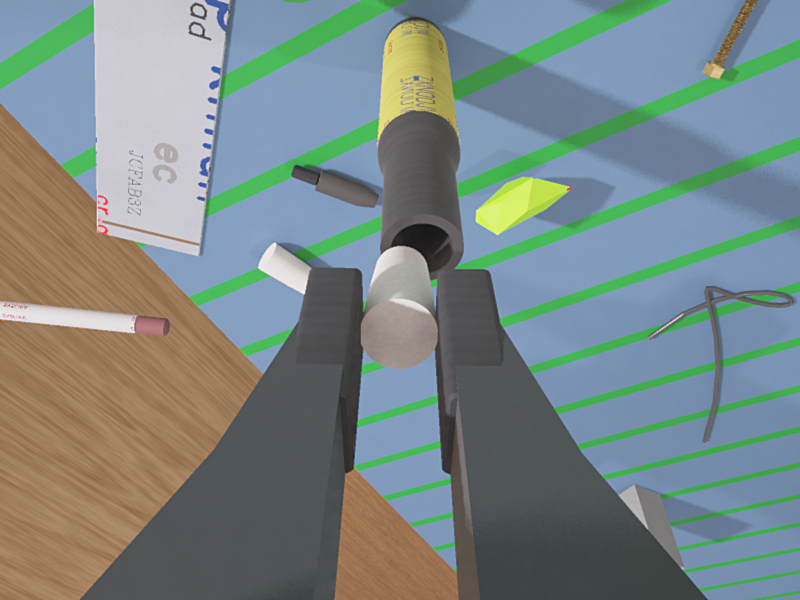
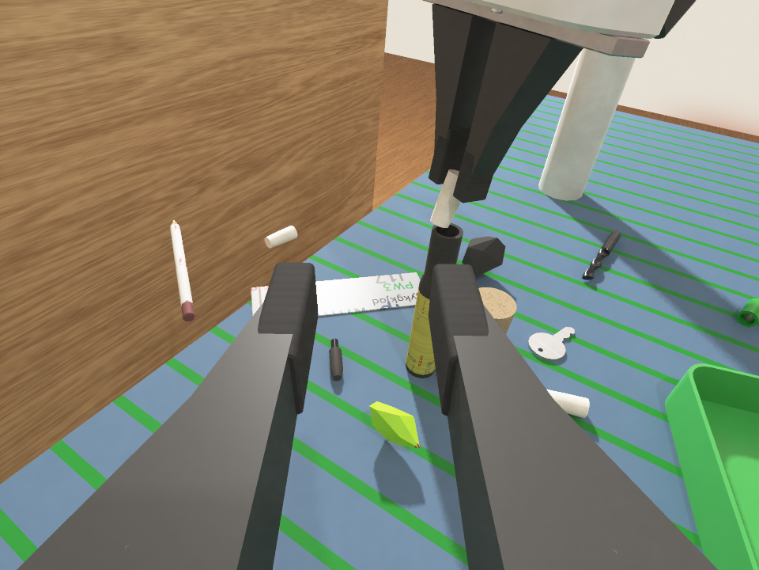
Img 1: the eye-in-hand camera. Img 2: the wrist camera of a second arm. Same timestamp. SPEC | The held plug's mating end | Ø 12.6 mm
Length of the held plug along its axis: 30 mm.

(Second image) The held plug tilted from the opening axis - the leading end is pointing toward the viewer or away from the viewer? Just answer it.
toward
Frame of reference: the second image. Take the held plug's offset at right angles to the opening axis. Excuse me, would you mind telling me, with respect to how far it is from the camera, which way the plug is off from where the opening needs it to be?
Too far from the camera
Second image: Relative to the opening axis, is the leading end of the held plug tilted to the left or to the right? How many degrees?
12° left
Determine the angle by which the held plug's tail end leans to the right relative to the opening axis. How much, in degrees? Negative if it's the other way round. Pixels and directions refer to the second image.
12
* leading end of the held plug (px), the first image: (401, 270)
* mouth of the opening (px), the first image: (422, 249)
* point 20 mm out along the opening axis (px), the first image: (424, 313)
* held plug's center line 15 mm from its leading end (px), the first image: (400, 299)
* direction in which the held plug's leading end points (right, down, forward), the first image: [0.02, -0.41, 0.91]
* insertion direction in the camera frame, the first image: [0.01, -0.67, 0.75]
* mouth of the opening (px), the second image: (447, 230)
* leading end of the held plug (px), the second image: (439, 223)
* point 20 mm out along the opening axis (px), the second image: (453, 199)
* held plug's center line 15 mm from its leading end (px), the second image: (449, 199)
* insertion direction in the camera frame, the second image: [-0.07, 0.77, 0.63]
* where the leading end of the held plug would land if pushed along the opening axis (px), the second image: (438, 228)
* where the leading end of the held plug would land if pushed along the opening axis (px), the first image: (401, 261)
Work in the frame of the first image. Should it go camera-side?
Yes.
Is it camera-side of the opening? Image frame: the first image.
No.
